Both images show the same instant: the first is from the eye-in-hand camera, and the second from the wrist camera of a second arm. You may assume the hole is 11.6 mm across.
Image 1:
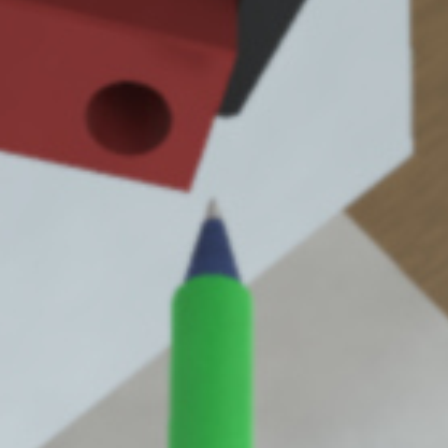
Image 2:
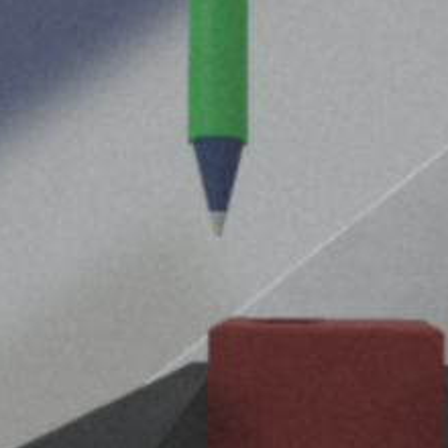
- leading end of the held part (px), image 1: (213, 201)
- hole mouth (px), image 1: (128, 119)
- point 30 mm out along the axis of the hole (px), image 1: (121, 291)
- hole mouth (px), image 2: (285, 321)
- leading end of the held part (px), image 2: (218, 236)
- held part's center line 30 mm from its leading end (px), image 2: (218, 57)
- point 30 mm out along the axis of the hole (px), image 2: (286, 142)
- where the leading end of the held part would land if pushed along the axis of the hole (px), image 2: (217, 321)
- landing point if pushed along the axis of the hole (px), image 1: (213, 123)
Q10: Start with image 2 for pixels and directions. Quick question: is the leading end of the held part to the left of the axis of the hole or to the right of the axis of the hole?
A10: left
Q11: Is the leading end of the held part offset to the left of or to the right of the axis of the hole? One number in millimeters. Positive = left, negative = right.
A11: 11
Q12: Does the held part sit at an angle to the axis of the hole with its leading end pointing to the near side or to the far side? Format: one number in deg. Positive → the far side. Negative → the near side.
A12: -5
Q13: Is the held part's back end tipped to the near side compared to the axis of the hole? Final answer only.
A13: no
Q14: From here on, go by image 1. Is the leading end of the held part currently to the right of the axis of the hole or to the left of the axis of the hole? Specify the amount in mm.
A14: right, 11 mm
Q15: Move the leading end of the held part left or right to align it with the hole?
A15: left
